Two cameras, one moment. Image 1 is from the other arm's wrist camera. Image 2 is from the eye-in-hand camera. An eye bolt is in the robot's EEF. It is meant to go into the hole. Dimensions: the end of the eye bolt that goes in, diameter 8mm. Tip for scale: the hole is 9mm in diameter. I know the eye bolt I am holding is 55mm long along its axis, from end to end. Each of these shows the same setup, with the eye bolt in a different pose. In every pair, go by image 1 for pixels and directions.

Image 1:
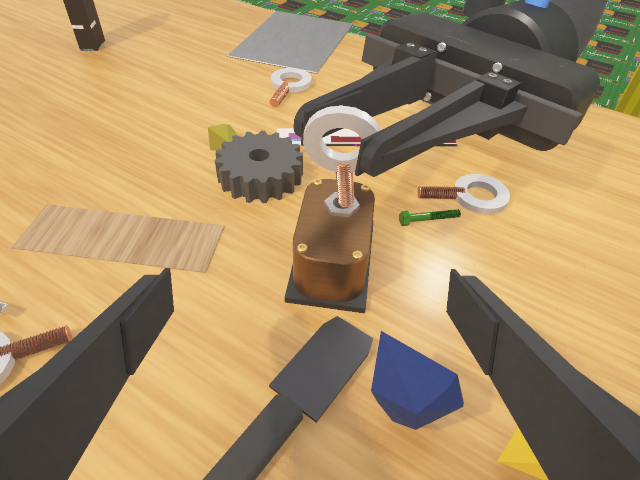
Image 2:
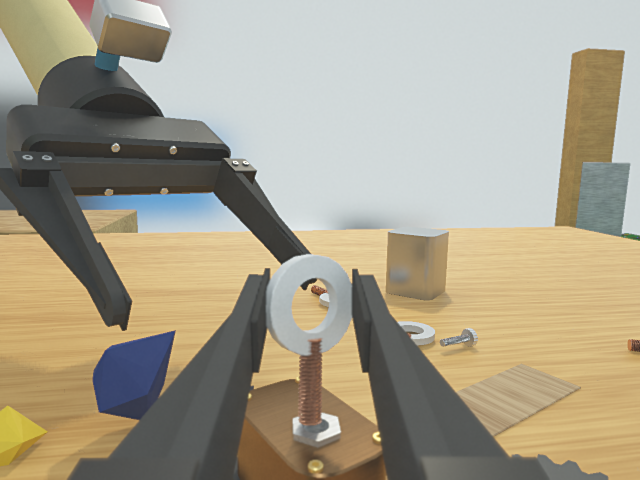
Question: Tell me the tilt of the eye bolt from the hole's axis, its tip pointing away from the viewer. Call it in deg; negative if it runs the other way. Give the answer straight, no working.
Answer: 8

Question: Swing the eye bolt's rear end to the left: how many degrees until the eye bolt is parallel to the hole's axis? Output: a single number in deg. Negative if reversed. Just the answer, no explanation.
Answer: -6

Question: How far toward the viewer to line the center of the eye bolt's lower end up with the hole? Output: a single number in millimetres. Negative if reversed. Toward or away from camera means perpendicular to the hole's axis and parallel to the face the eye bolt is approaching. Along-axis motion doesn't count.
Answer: -0.8
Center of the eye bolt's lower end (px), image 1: (346, 201)
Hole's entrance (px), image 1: (342, 202)
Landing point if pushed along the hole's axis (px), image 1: (345, 204)

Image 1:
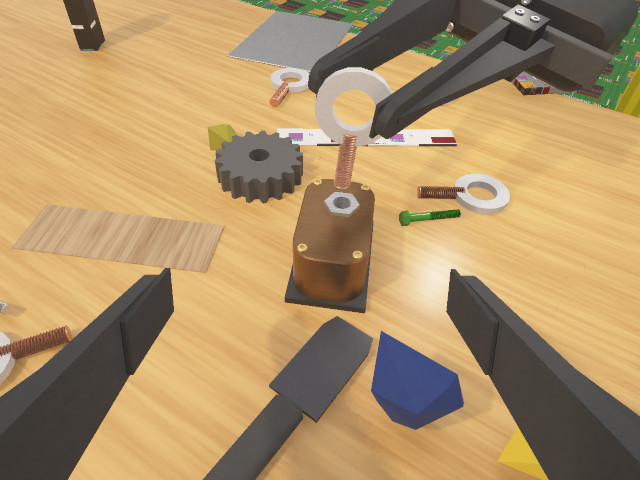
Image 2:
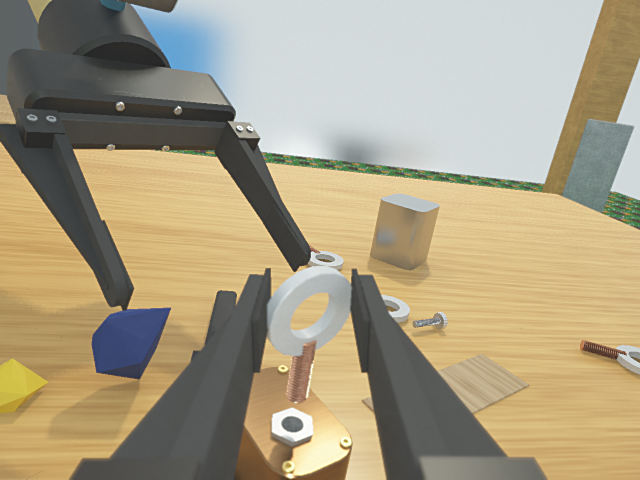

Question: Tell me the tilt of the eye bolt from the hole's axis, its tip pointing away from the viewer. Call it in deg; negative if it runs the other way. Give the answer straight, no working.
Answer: -5

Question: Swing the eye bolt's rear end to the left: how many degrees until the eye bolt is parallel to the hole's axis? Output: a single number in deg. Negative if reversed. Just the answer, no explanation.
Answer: 4

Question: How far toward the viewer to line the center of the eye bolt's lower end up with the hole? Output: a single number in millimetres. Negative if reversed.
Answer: -1.0
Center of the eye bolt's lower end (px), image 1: (341, 184)
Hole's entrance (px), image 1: (342, 202)
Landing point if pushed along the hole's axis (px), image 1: (340, 203)

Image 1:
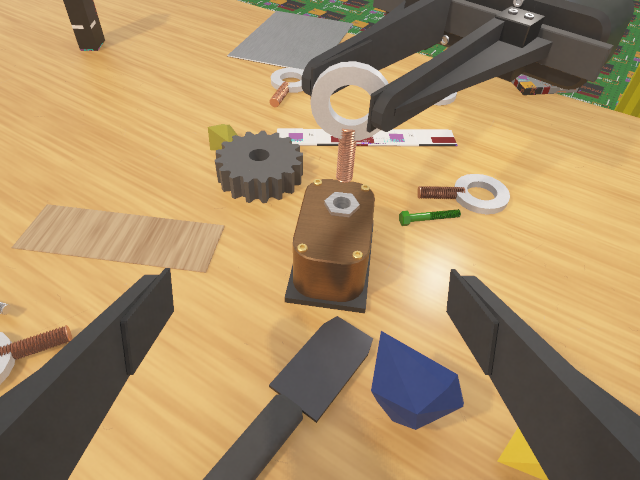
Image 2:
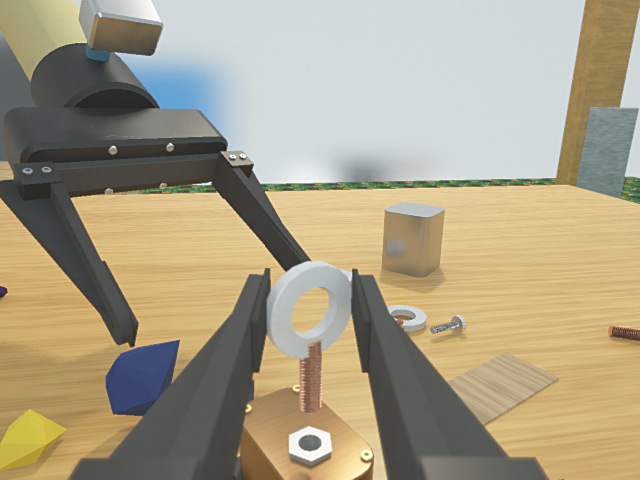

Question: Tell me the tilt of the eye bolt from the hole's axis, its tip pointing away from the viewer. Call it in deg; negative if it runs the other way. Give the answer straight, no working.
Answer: 0

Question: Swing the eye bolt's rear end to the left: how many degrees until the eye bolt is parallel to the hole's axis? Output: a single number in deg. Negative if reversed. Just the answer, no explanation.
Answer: 0

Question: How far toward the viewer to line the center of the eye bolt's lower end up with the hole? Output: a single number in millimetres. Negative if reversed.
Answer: 0.0
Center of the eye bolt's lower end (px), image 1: (344, 177)
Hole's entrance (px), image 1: (342, 202)
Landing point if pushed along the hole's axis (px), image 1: (342, 202)

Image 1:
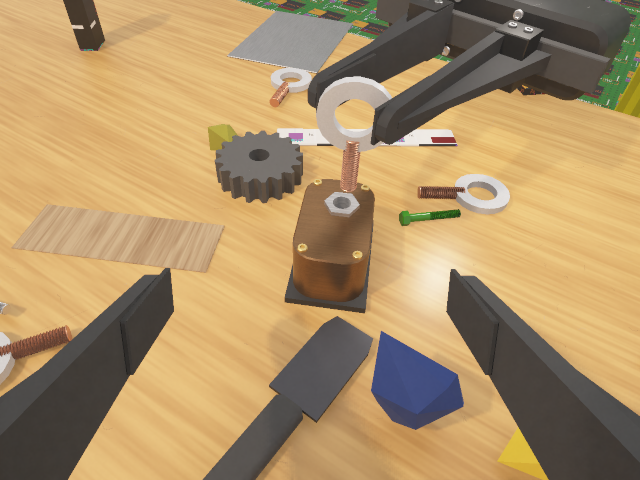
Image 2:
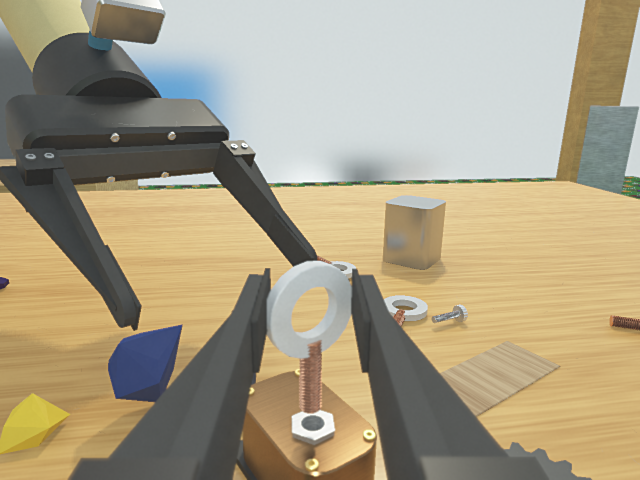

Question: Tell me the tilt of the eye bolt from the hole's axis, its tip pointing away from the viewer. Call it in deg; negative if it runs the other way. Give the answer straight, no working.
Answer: 0

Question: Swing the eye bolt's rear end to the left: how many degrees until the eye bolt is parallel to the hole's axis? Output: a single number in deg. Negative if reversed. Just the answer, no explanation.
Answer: 0

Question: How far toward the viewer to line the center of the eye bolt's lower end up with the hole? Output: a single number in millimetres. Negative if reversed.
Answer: 1.6
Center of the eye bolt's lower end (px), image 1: (348, 187)
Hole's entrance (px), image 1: (342, 202)
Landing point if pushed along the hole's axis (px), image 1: (346, 201)

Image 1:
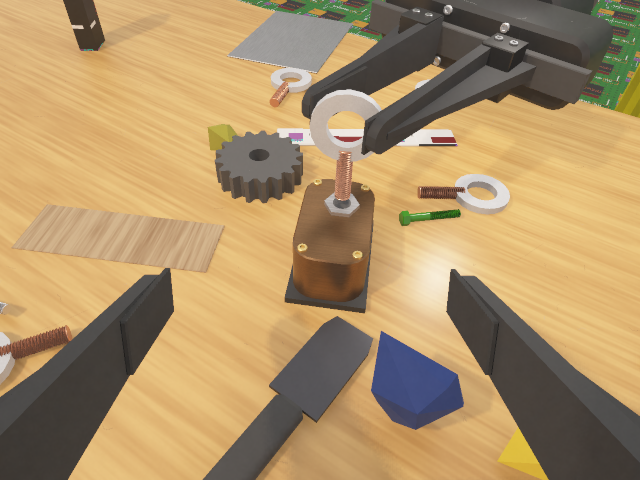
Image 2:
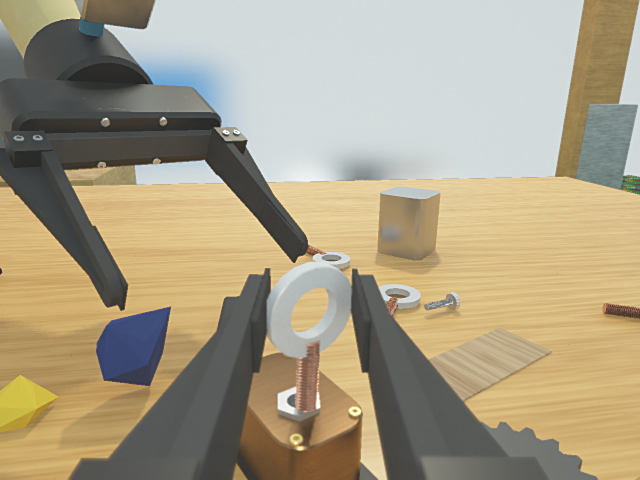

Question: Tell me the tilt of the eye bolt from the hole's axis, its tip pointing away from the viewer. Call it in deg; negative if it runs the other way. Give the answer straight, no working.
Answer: -2

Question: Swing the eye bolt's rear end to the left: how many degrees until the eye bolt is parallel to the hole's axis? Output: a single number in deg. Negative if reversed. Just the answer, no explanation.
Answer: -1

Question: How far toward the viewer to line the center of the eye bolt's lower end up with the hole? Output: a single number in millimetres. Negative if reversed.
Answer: 4.5
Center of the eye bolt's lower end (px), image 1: (342, 196)
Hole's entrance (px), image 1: (342, 202)
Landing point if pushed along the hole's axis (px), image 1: (342, 196)

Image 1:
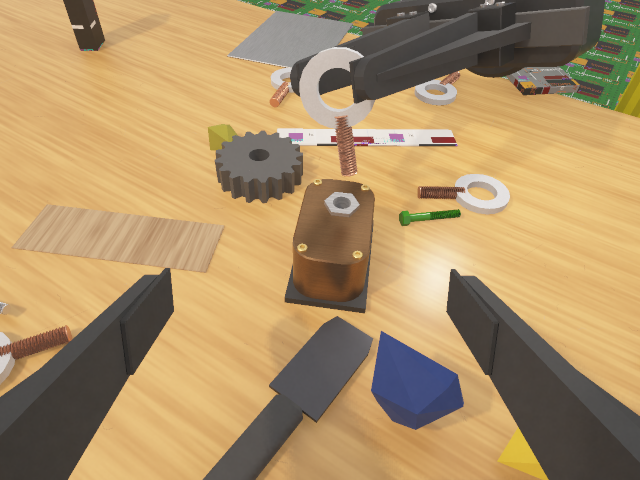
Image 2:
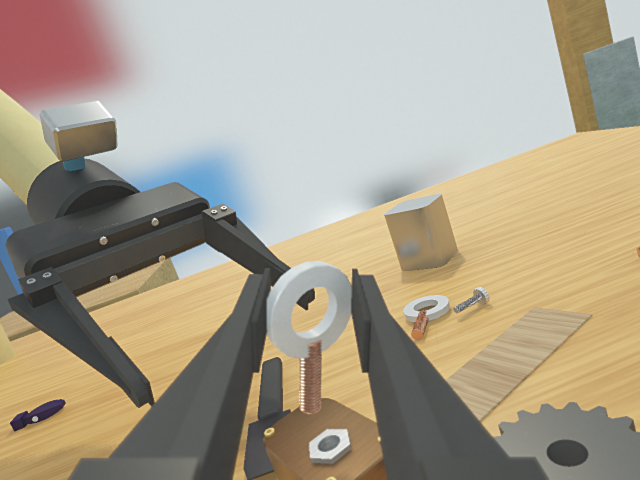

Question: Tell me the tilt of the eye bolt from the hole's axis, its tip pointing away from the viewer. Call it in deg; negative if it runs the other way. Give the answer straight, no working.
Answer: -16

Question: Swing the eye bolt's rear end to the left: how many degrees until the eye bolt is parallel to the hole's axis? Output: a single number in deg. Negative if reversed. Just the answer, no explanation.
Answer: -12

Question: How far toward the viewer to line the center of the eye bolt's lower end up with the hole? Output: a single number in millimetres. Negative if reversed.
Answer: 1.0
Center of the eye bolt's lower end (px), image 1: (349, 173)
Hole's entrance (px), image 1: (342, 202)
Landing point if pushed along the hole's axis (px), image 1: (346, 201)
